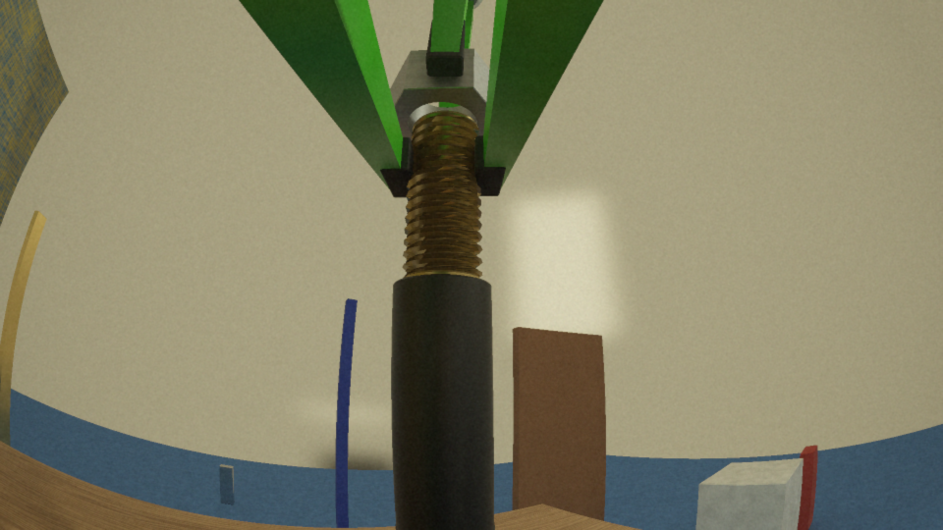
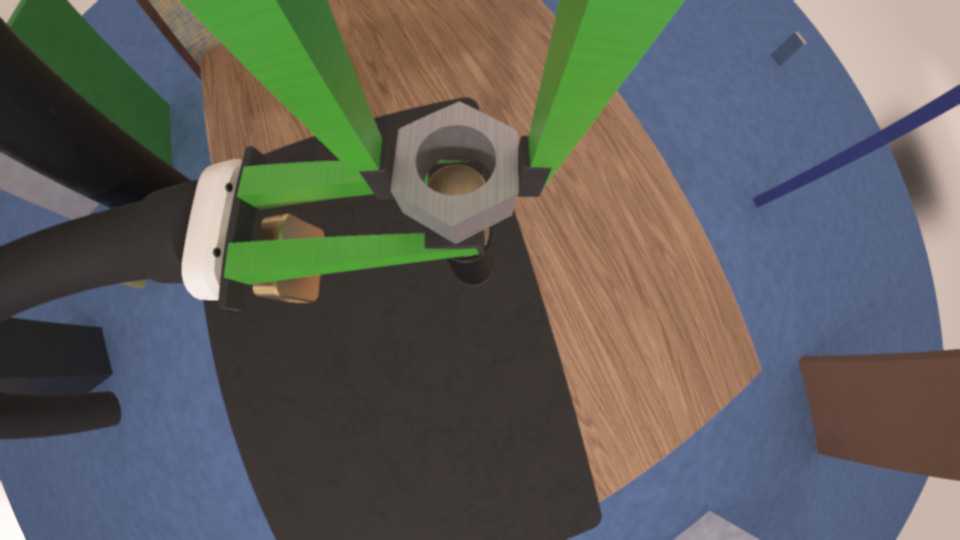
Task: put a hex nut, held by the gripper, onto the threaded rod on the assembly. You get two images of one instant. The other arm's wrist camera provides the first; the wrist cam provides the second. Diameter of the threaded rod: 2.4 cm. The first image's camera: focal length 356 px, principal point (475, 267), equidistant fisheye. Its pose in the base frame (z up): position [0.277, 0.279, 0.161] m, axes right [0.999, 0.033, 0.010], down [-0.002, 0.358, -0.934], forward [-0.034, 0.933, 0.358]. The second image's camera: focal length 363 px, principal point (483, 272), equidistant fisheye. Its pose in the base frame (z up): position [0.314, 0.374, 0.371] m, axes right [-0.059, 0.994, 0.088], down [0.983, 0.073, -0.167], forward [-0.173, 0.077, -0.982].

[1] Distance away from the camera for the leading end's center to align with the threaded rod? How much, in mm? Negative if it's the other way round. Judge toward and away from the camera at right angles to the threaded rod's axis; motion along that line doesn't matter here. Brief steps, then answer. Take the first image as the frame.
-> The first image: leading end at (442, 125), threaded rod at (445, 129)
The second image: leading end at (458, 184), threaded rod at (455, 191)
Let g be the gap along the axis, d the offset away from the first image's camera, and s the offset to the right in the first image
s ≈ -1.1 mm
In the first image it looks 1.5 mm out along the axis: 0.8 g - 0.6 d = 1.5
In the second image it looks 1.6 mm across the axis (right is positive): 0.99 d - 0.16 s = 1.6
Solving: g = 3.0 mm, d = 1.4 mm
So: -1.4

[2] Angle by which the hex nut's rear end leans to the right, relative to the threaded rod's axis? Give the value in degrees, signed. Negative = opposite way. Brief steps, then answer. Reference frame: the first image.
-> Leading end at (442, 125)
20 mm back along its center line: (445, 87)
If it were straight, that would be at (444, 86)
The difference has a component of 1.1 px to the right
At about 2.59 px/mm, that's 1.1 / 2.59 = 0.4 mm
Its rear end leans asin(0.4 / 20) = 1° that way, so its leading end points to the left
So: 1

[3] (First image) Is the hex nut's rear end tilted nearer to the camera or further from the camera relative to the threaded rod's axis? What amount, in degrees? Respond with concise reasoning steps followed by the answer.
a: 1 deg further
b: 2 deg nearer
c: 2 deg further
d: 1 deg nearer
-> Leading end at (442, 125)
20 mm back along its center line: (445, 87)
If it were straight, that would be at (444, 86)
The difference has a component of 1.4 px further from the camera
At about 1.72 px/mm, that's 1.4 / 1.72 = 0.8 mm
Its rear end leans asin(0.8 / 20) = 2° that way, so its leading end points nearer to the camera
So: c
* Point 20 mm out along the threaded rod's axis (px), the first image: (447, 88)
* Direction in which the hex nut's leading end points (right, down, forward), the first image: [-0.01, 0.96, -0.29]
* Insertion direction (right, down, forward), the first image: [0.01, 0.97, -0.25]
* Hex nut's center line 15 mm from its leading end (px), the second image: (456, 166)
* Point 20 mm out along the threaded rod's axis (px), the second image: (449, 166)
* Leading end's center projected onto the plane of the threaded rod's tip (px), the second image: (459, 188)
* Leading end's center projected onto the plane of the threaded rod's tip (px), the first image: (442, 132)
